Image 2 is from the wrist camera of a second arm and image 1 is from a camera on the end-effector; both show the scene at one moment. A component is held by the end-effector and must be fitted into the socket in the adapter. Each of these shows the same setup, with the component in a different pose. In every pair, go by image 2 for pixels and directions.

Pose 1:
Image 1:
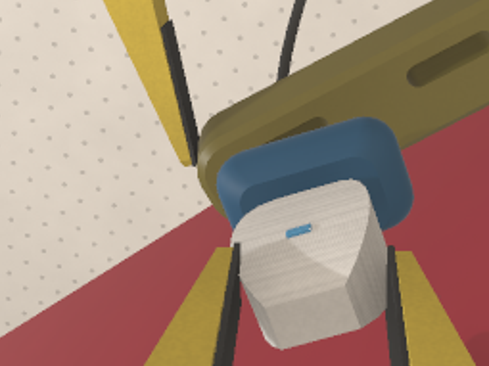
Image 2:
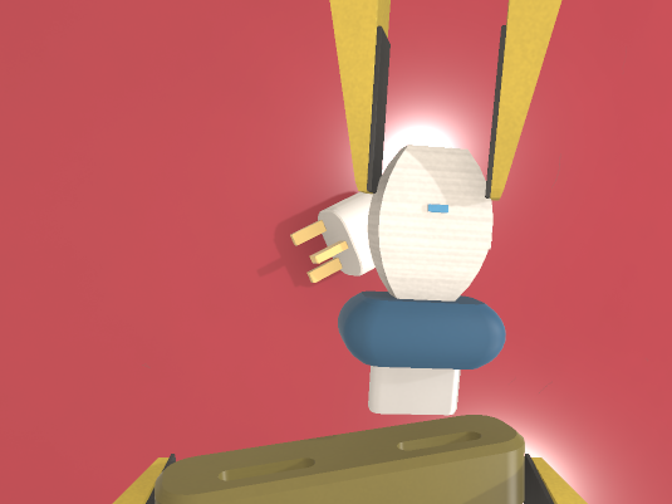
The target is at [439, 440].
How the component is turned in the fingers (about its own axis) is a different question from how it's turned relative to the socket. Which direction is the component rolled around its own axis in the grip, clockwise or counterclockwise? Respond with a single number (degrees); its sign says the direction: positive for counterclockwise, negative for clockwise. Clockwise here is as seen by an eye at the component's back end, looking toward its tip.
19.2
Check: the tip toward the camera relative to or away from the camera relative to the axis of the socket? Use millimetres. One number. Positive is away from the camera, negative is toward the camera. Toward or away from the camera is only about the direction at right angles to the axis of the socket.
-3.0
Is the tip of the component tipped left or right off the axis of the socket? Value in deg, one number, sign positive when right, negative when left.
-5.9
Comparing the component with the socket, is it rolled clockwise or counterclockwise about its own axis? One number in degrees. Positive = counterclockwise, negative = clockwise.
-9.2
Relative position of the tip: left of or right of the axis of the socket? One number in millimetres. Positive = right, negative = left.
-5.9
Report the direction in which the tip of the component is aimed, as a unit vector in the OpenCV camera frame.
[-0.06, 0.98, 0.16]

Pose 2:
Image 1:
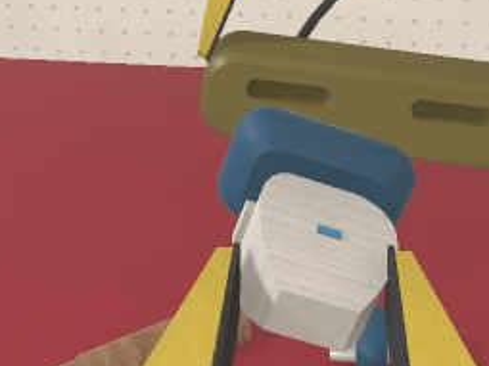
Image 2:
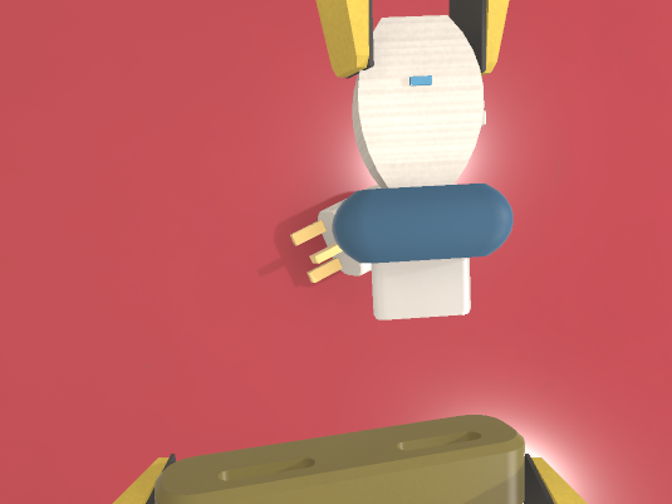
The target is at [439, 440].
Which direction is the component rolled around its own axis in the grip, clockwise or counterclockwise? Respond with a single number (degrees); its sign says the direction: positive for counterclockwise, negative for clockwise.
-18.7
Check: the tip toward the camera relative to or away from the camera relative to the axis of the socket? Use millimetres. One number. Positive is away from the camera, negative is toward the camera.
-8.5
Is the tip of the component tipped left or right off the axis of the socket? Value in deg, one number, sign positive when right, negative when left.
0.9
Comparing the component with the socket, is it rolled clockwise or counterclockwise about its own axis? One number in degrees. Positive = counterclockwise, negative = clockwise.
-12.1
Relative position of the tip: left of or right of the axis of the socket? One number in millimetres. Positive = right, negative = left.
-3.1
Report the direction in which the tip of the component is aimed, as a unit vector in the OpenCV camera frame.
[0.06, 0.99, 0.15]

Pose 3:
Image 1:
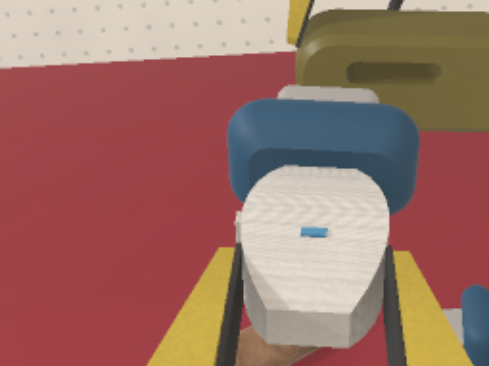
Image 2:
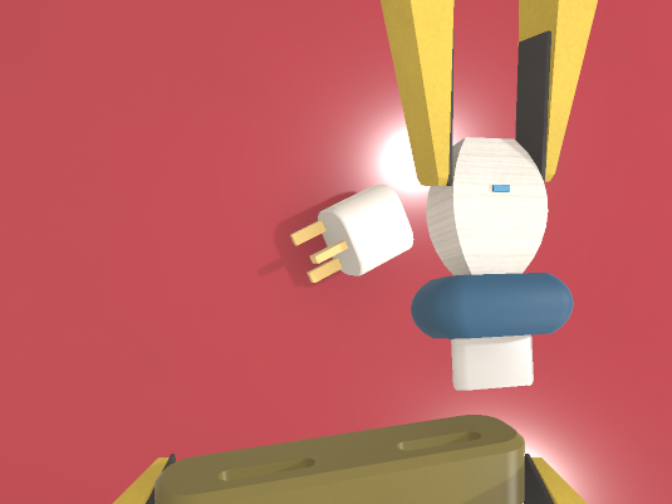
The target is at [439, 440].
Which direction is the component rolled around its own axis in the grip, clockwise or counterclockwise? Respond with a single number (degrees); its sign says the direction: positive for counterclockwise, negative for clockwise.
0.3
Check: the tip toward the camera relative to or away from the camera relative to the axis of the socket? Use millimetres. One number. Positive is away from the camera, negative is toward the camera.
6.2
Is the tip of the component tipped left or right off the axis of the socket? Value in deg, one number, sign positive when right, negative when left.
2.2
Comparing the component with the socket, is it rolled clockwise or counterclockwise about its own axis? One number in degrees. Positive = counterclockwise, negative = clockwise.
0.0
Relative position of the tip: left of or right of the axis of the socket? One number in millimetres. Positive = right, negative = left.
12.1
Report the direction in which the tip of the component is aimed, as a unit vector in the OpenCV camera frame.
[0.05, 1.00, -0.01]

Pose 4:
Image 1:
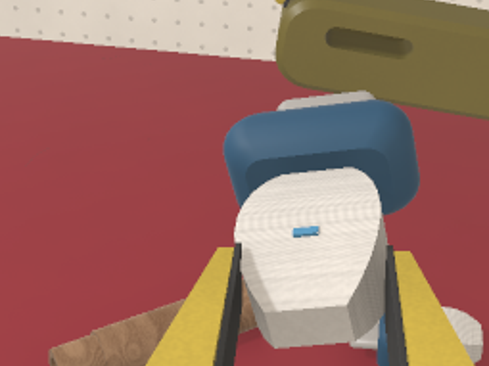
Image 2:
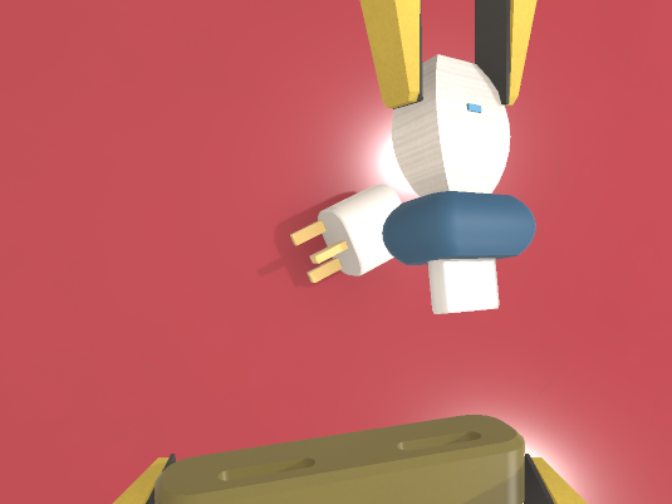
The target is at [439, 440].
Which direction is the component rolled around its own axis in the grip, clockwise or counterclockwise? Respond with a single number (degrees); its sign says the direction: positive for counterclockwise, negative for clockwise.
11.2
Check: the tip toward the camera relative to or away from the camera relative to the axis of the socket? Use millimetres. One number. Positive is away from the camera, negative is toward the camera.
7.4
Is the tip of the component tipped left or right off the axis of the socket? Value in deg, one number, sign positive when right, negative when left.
4.3
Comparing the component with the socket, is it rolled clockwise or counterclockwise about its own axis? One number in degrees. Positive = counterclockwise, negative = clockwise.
20.5
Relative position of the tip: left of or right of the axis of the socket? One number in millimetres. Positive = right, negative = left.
6.4
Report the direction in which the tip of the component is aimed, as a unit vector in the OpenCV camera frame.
[0.09, 1.00, 0.00]

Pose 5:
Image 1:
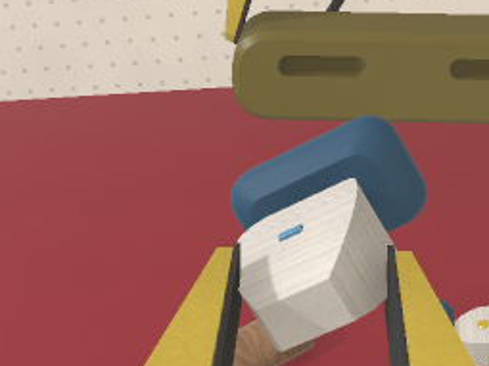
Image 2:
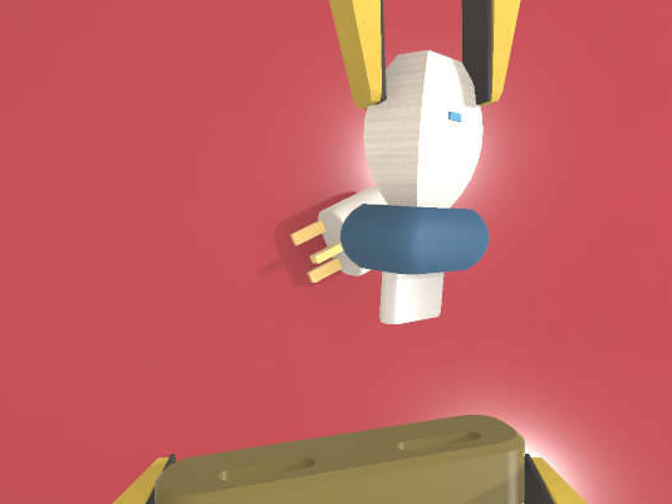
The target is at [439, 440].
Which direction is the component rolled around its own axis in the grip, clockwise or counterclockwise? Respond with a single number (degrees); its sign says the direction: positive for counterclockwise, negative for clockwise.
30.5
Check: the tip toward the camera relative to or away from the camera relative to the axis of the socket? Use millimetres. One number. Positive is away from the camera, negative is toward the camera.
6.2
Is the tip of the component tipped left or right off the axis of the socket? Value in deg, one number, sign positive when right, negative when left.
-5.7
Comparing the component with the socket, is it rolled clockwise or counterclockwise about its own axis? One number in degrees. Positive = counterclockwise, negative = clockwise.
30.6
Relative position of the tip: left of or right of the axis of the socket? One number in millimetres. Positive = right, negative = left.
-5.8
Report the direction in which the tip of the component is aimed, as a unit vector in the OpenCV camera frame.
[-0.05, 0.98, 0.20]

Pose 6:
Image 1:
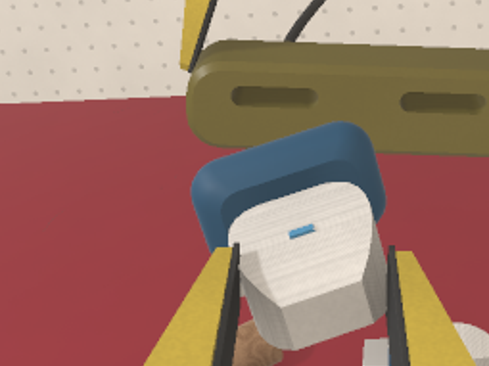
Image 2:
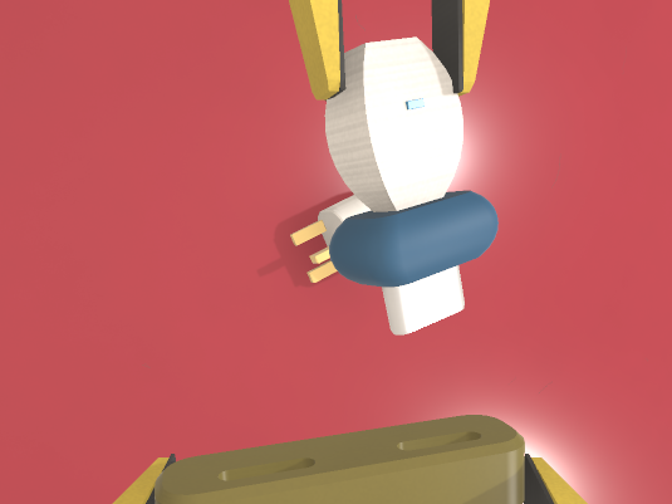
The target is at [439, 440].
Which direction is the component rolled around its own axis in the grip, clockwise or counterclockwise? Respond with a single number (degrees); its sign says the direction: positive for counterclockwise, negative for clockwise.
16.1
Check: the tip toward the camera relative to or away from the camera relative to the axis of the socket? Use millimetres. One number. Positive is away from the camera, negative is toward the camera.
-0.7
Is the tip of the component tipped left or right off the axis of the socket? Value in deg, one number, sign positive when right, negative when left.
8.5
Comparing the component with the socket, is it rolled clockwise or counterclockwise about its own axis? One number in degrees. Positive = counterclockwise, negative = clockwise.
16.9
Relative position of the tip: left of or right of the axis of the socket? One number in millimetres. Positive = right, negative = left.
-1.7
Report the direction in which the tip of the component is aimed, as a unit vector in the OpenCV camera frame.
[0.21, 0.94, 0.27]
